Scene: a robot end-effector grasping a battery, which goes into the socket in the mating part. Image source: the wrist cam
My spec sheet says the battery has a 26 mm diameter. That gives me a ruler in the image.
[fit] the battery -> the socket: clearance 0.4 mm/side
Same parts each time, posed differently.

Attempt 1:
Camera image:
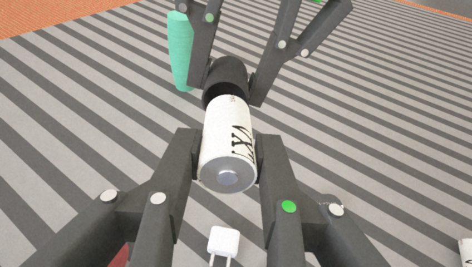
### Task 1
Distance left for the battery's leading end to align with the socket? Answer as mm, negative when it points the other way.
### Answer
+2.3

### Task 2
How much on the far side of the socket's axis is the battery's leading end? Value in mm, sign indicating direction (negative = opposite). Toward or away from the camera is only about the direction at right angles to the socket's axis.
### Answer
+3.7

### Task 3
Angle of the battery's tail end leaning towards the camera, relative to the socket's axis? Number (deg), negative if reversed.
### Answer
0

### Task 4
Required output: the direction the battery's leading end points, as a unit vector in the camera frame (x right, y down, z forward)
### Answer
[-0.02, -0.61, 0.79]

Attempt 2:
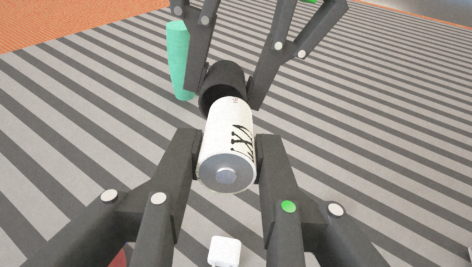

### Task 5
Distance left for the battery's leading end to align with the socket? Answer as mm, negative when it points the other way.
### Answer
+5.5

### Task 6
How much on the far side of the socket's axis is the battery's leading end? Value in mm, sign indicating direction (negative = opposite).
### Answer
+4.8

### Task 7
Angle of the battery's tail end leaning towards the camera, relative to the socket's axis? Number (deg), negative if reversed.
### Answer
0

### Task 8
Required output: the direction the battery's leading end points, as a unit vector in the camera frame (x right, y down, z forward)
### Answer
[0.02, -0.57, 0.82]

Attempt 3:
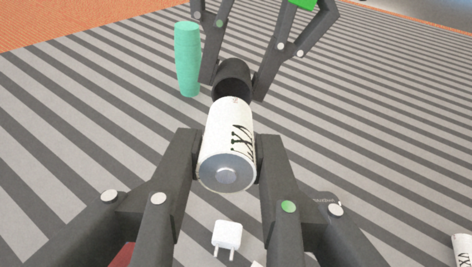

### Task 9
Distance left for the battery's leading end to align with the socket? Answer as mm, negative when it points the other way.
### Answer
0.0

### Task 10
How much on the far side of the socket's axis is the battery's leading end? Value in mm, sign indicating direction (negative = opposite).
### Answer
0.0

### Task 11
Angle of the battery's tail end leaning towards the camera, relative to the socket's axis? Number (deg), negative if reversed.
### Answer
0

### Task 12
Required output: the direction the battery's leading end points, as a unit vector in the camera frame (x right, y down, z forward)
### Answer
[0.02, -0.57, 0.82]

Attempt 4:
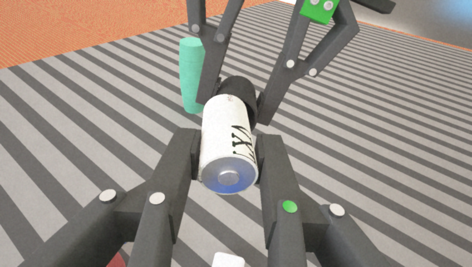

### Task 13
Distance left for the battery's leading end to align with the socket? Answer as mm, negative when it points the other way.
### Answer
-5.6

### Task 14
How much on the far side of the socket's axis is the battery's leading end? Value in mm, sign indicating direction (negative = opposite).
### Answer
-3.8

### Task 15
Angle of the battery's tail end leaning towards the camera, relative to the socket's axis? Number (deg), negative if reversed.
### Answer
-6

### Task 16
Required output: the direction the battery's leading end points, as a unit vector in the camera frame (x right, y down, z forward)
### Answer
[-0.07, -0.61, 0.79]

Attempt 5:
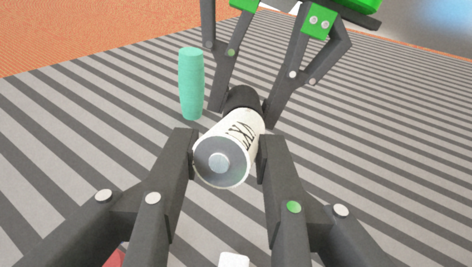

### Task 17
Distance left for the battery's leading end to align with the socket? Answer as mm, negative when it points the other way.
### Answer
+0.6

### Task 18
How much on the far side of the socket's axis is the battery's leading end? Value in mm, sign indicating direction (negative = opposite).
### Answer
-4.6

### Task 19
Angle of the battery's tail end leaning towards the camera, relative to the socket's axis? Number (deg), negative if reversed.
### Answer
+12

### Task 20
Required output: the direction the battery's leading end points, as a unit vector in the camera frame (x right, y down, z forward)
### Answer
[0.24, -0.31, 0.92]

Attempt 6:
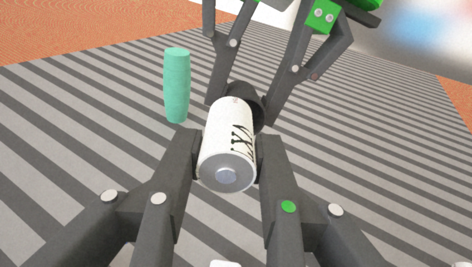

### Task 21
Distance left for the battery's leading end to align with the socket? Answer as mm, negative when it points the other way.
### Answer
-8.1

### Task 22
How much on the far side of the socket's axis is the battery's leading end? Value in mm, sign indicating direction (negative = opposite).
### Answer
-7.3

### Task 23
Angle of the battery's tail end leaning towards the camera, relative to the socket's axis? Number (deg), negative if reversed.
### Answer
-6

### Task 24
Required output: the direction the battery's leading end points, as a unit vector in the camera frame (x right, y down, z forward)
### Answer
[0.02, -0.57, 0.82]

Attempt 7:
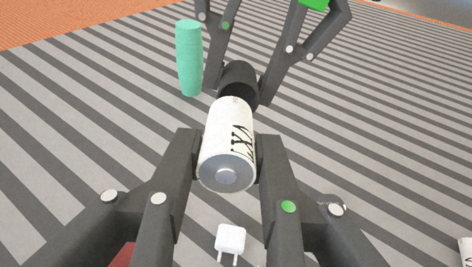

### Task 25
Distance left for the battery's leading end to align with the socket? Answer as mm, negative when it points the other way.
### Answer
-4.4

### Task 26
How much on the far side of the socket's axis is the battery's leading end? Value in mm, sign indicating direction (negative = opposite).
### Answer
-0.4

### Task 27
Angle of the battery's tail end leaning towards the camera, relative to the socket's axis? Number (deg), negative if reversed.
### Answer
0

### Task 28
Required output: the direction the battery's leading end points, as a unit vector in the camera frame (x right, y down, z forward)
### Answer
[0.02, -0.58, 0.82]
